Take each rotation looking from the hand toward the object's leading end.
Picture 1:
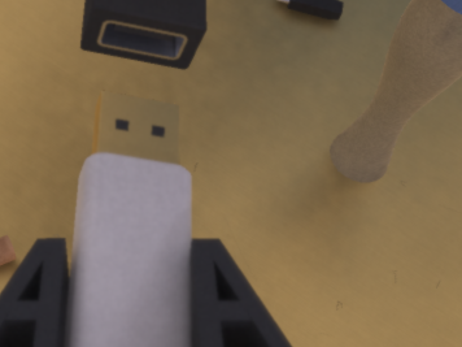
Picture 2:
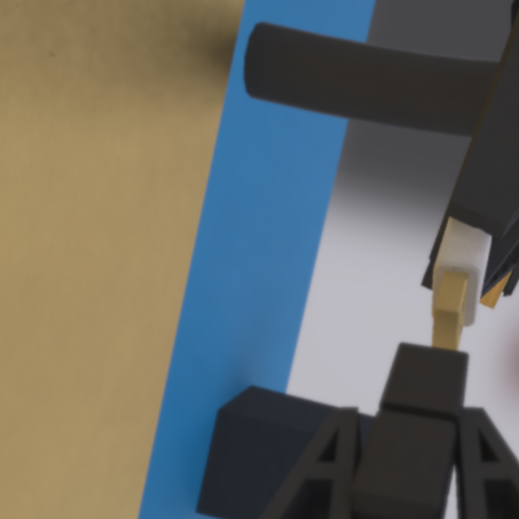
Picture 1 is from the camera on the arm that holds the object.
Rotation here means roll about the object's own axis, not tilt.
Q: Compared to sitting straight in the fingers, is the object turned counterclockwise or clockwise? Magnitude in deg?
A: Clockwise, 13.9 degrees
